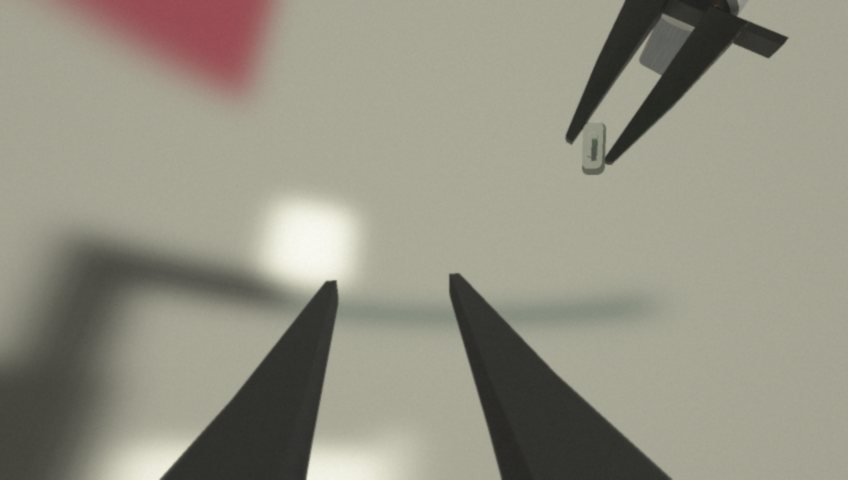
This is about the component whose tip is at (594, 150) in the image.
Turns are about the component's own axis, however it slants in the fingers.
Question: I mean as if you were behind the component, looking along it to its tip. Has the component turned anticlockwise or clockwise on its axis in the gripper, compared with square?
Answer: Clockwise
